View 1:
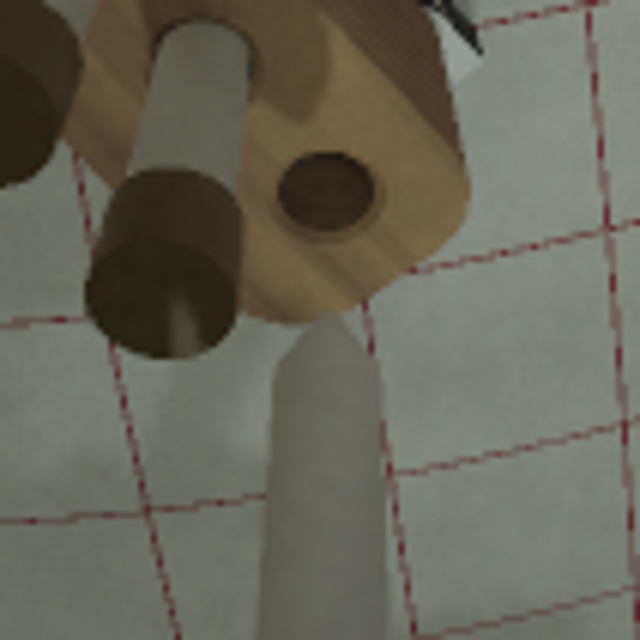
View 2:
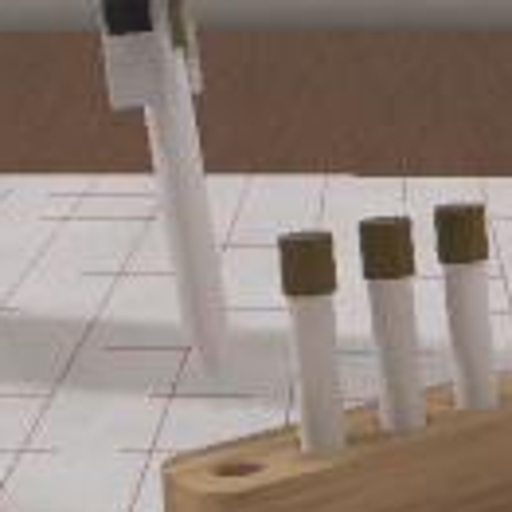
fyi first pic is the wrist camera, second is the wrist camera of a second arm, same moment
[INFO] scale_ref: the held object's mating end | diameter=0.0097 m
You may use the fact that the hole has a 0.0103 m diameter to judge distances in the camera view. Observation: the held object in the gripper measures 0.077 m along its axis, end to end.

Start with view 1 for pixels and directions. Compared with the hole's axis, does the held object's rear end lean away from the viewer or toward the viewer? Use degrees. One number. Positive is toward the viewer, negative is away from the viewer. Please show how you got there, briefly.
If it were straight, the held object would be seen about 35° from end-on
It's seen about 40° from end-on
Its rear end leans 40 - 35 = 5° away from the viewer, so its leading end points toward the viewer
So: -5

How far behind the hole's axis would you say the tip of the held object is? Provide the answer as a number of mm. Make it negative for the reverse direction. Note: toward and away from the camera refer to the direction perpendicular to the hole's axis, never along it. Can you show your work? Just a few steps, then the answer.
View 1: leading end at [328, 321], hole at [326, 197]
View 2: leading end at [213, 374], hole at [239, 466]
Let g be the gap along the axis, d the offset away from view 1's camera, and s the offset to the right in view 1
s ≈ 0.0 mm
In view 1 it looks 12.4 mm out along the axis: 0.5 g + 0.86 d = 12.4
In view 2 it looks 17.9 mm out along the axis: 0.95 g + 0.07 d - 0.29 s = 17.9
Solving: g = 18.6 mm, d = 3.6 mm
So: 3.6
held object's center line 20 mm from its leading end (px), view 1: [325, 463]
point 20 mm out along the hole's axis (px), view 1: [328, 299]
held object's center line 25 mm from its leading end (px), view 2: [193, 251]
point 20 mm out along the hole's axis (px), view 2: [230, 366]
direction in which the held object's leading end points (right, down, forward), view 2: [0.17, 0.98, -0.05]
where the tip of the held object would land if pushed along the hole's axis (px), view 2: [222, 467]
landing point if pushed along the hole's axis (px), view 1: [327, 225]
